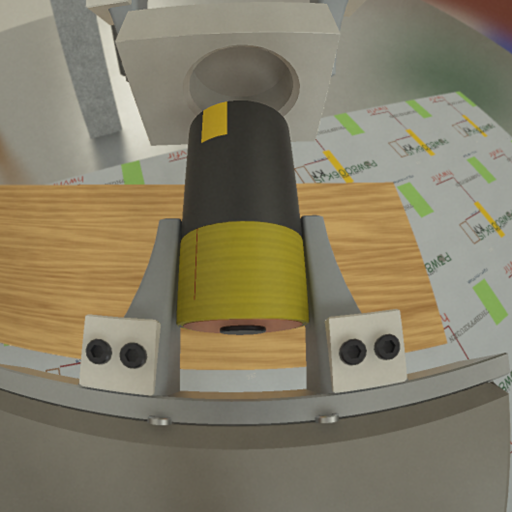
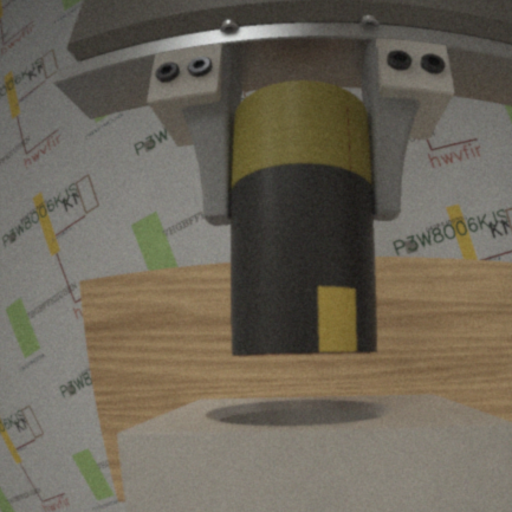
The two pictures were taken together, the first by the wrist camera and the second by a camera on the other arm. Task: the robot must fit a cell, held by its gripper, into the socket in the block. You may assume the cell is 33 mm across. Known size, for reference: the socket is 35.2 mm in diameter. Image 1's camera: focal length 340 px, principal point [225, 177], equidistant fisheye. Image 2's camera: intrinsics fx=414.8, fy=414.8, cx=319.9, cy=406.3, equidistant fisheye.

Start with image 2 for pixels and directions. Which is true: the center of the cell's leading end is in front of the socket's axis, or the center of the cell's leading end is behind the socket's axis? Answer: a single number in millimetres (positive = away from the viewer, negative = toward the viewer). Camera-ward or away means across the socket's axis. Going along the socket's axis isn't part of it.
8.3
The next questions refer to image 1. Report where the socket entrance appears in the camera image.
[241, 92]
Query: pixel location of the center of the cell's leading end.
[239, 134]
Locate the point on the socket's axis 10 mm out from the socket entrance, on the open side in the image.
[242, 114]
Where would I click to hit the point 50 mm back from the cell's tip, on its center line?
[242, 286]
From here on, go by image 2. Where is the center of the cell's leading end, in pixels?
[304, 354]
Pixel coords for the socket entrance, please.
[299, 410]
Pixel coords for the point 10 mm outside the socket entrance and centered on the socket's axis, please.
[298, 362]
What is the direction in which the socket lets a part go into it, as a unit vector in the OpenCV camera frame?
[0.02, 0.99, 0.12]
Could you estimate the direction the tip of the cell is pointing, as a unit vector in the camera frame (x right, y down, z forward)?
[0.02, 0.99, 0.12]
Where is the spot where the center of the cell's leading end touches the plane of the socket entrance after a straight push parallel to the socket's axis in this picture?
[305, 405]
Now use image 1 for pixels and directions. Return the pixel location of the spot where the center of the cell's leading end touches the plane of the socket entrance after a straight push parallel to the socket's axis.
[238, 109]
